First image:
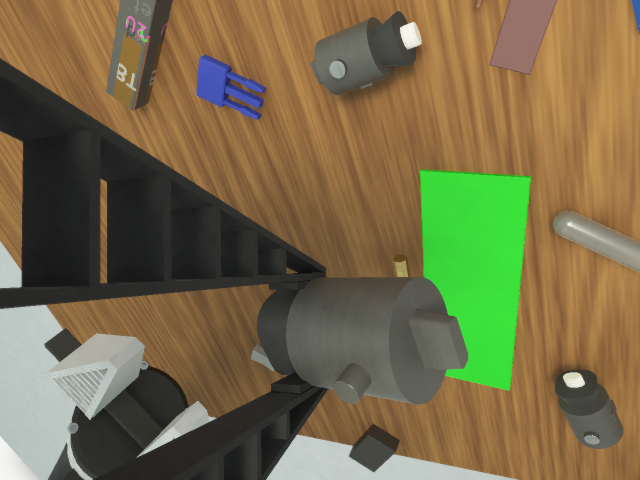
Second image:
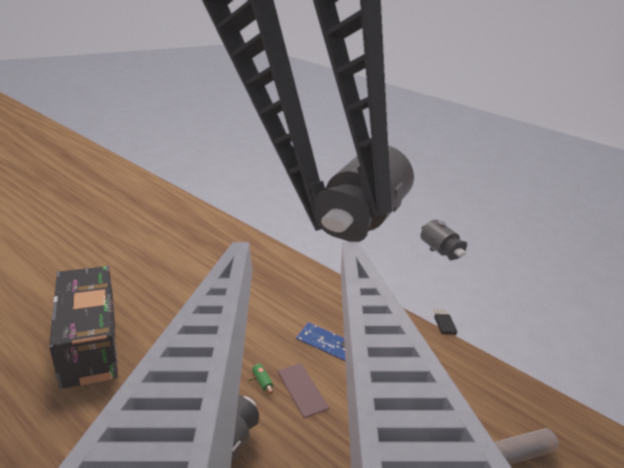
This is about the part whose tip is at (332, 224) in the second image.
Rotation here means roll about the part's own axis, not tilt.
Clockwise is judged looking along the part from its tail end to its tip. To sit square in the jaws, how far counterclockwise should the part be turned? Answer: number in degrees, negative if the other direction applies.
-30

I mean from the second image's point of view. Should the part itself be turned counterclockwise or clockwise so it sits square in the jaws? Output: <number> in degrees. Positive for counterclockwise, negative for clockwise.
30

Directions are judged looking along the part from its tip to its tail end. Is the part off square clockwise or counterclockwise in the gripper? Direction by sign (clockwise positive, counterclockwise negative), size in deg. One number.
30

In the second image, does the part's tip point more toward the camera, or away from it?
toward

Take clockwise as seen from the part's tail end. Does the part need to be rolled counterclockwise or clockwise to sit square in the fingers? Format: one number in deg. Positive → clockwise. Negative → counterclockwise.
30
